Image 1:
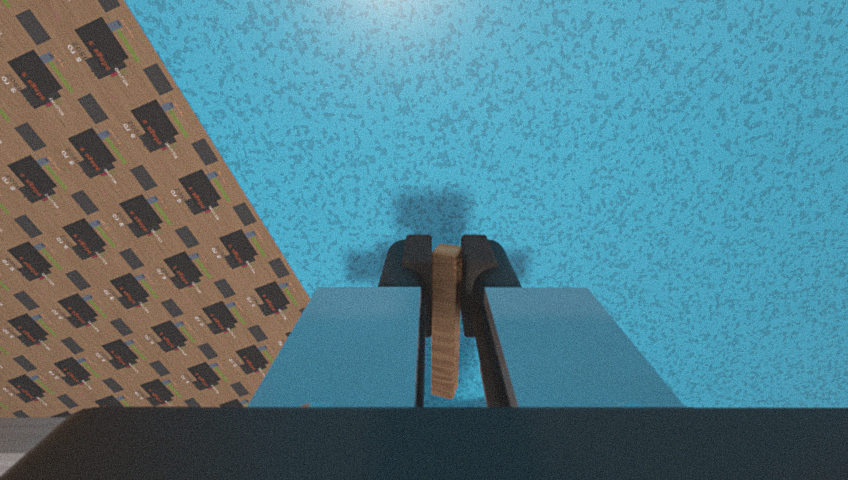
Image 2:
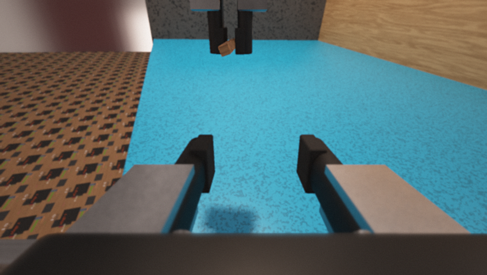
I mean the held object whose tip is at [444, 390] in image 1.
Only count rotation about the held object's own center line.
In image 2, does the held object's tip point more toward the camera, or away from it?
Toward
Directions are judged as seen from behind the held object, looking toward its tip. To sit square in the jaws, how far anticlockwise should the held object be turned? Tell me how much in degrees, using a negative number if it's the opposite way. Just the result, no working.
+19
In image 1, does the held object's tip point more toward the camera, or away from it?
Away
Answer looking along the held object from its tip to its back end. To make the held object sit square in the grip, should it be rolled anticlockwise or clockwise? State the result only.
Clockwise
